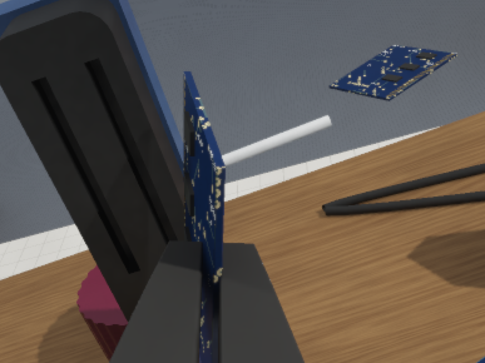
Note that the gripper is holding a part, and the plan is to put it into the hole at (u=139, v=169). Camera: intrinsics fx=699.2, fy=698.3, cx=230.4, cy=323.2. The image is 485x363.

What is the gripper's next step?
Swing the part's tail end 6° left, pivoting on its leading end. Roll it 20° counterclockwise, as seen from its tail end. Shift the part 11.7 mm left. Then guide it straight in.
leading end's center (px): (187, 183)
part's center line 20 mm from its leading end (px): (197, 224)
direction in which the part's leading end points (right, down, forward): [-0.16, -0.60, 0.78]

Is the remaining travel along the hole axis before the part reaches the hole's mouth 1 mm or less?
no
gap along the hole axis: 5.4 mm
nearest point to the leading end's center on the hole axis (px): (138, 179)
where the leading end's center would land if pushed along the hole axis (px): (186, 173)
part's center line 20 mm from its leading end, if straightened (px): (188, 226)
